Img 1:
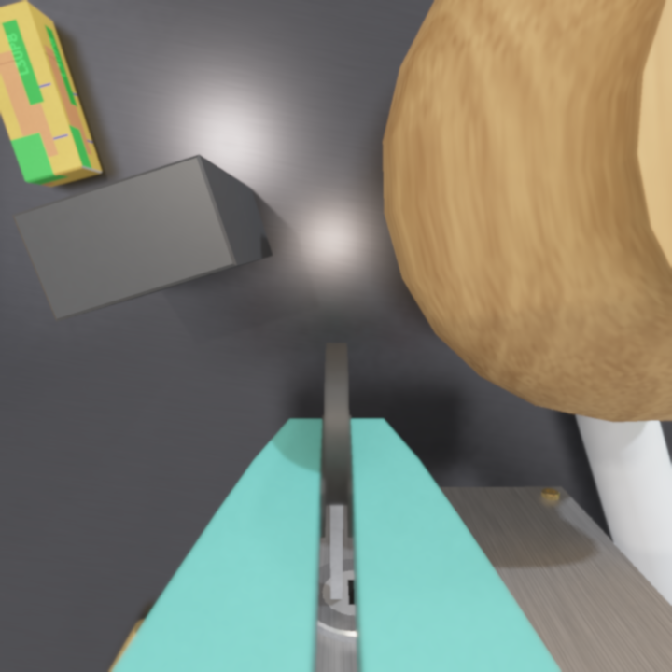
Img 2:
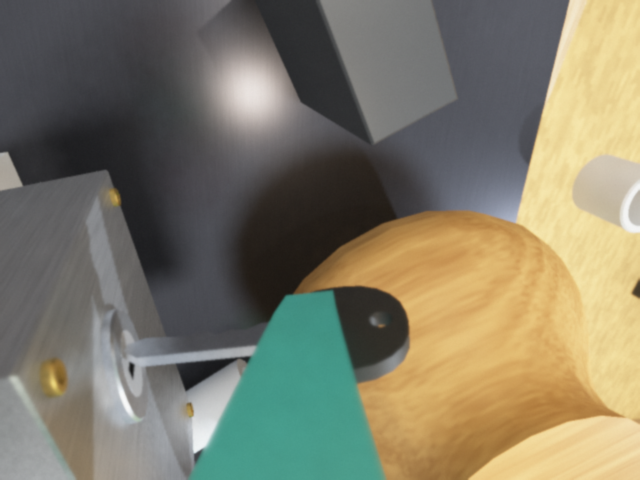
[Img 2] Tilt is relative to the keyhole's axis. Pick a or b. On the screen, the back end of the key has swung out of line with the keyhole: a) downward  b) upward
a
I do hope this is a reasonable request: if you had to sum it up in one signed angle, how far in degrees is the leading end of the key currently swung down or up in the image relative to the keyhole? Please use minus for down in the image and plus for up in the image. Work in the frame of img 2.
+9.2°
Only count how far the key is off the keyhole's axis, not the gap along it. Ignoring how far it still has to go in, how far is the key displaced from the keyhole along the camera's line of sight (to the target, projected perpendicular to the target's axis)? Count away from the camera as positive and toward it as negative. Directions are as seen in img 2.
-3 mm
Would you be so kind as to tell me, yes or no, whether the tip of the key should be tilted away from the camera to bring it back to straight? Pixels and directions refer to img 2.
No
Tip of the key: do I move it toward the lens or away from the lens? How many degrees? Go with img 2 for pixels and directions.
Toward the lens, 13.1°
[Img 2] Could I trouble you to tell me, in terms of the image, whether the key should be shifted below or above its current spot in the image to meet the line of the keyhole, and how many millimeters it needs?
Below, 2 mm
